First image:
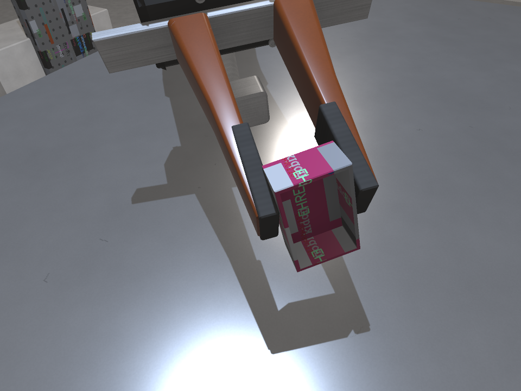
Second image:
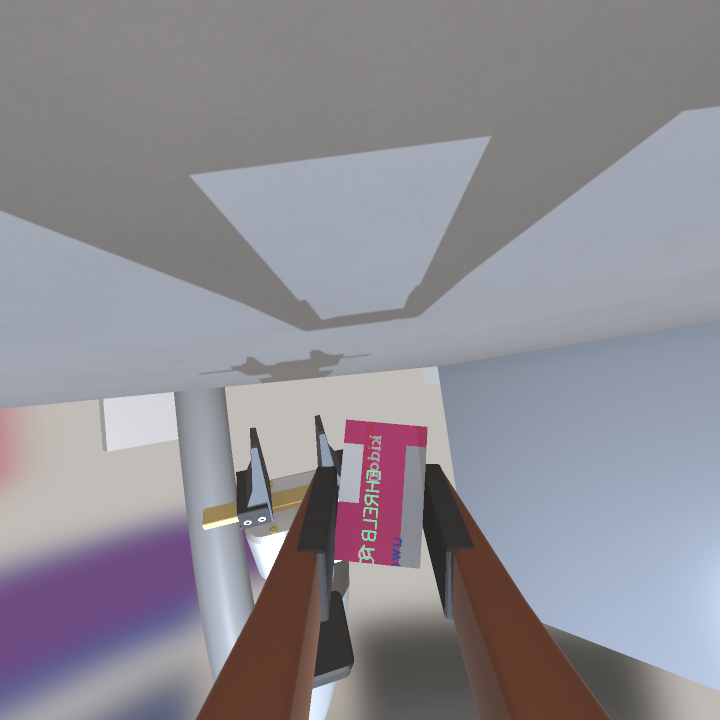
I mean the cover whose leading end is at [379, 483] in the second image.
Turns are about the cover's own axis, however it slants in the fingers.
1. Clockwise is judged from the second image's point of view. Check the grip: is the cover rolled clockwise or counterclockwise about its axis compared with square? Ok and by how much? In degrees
6° clockwise

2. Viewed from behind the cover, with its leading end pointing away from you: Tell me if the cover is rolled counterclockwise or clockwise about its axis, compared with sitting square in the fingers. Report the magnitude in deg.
6° clockwise

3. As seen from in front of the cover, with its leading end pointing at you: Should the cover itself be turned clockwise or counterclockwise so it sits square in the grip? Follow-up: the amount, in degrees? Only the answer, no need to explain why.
6° clockwise
